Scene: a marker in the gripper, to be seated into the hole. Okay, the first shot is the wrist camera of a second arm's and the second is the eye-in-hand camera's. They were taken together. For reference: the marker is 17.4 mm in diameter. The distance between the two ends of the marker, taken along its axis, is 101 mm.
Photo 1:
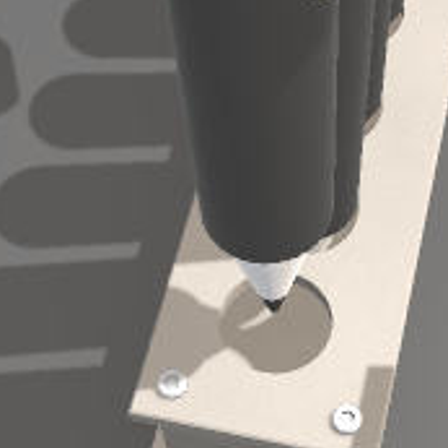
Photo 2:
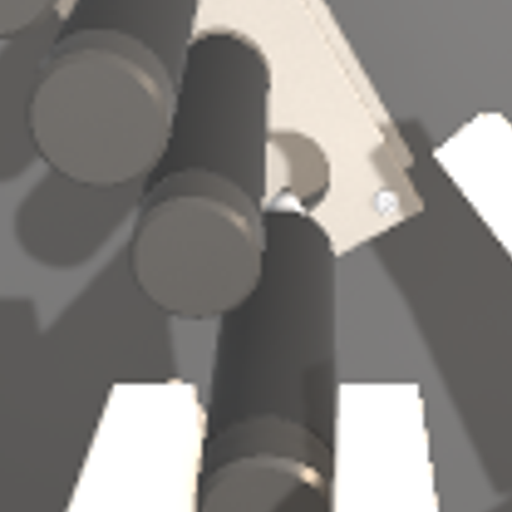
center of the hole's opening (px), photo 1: (275, 321)
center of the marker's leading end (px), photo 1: (273, 307)
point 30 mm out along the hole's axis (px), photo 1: (271, 220)
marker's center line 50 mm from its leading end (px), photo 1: (259, 100)
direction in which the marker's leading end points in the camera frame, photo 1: [0.00, 0.45, 0.89]
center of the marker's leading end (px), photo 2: (285, 191)
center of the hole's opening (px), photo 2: (283, 175)
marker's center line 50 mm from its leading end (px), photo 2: (278, 318)
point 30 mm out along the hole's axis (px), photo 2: (282, 242)
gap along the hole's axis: 6.3 mm
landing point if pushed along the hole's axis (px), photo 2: (285, 179)
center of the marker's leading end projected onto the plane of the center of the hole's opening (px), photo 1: (274, 325)
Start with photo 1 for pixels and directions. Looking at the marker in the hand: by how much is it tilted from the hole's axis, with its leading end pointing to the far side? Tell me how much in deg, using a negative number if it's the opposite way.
-1
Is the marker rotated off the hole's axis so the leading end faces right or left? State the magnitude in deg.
right, 1°
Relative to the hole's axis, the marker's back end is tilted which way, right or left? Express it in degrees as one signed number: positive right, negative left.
-1
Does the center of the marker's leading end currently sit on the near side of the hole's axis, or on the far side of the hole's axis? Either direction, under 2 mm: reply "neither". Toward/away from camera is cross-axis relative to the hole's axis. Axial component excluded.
neither
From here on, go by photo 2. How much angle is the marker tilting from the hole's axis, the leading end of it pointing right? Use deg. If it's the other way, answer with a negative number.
1
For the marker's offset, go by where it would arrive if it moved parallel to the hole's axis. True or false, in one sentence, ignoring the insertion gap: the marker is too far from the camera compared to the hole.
True, it is too far from the camera.
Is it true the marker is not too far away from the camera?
No
